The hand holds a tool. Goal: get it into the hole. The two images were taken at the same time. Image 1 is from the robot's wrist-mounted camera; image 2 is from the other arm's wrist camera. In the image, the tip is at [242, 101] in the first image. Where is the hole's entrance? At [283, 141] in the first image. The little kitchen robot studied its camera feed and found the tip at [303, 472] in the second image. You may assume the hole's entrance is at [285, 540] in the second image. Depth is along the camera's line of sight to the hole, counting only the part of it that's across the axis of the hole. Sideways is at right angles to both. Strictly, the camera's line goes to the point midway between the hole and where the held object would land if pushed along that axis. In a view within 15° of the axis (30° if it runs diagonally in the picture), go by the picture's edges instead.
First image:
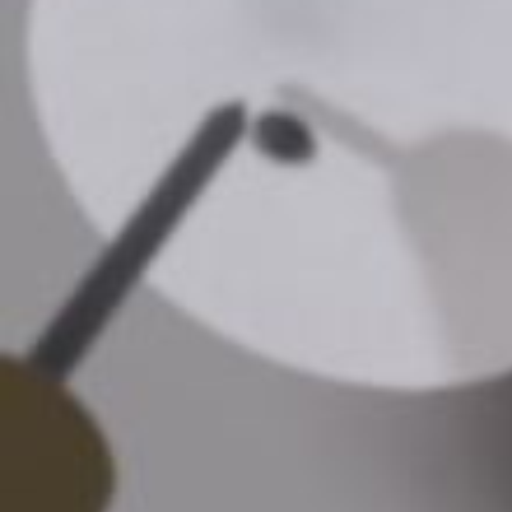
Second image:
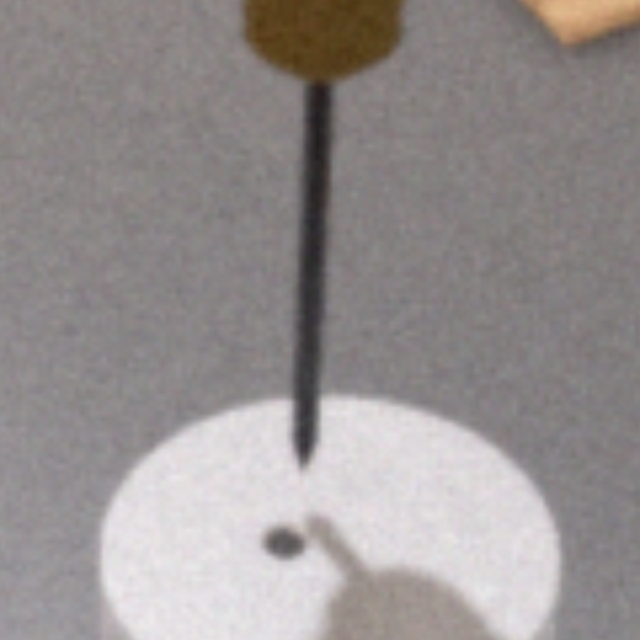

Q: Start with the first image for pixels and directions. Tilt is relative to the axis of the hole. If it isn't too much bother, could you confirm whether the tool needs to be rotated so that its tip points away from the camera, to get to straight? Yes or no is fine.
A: No
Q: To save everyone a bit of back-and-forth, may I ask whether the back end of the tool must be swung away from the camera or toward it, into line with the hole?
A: Away
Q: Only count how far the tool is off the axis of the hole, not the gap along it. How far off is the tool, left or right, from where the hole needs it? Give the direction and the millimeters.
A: 3 mm left
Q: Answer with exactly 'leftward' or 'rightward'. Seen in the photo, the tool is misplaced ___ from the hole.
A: leftward
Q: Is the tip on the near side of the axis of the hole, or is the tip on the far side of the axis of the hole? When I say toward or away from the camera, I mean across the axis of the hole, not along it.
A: Near side
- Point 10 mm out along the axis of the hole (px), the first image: [235, 220]
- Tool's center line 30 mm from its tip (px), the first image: [57, 352]
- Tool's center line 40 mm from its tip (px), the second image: [322, 16]
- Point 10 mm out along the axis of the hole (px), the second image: [287, 439]
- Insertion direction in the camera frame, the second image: [0.05, 0.70, 0.72]
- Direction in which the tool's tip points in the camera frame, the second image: [0.04, 0.72, 0.69]
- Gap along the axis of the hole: 3 mm
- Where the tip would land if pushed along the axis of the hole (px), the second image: [302, 505]
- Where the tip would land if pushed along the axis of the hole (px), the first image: [259, 76]
